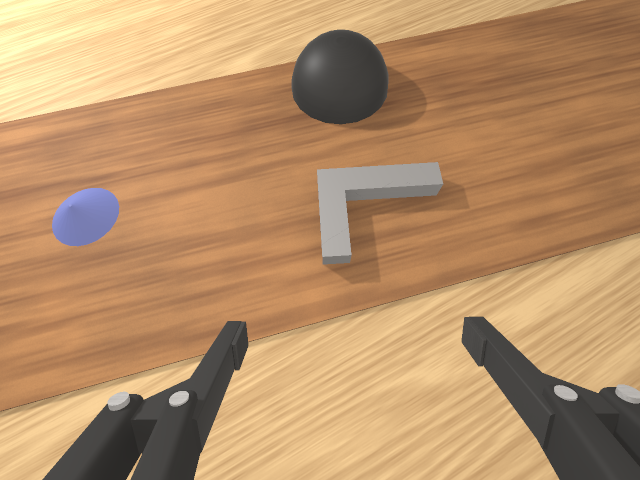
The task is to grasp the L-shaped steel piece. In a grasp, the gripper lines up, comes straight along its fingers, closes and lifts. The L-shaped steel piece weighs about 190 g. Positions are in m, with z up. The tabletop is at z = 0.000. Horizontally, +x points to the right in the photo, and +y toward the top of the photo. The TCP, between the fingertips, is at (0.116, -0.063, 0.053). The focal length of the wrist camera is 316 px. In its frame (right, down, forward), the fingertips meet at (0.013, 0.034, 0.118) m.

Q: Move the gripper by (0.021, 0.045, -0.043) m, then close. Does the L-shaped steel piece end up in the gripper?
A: No

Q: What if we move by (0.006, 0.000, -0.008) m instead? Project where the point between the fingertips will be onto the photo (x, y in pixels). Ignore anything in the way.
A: (368, 333)

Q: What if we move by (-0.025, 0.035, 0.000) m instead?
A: (291, 244)

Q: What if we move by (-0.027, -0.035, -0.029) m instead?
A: (287, 428)
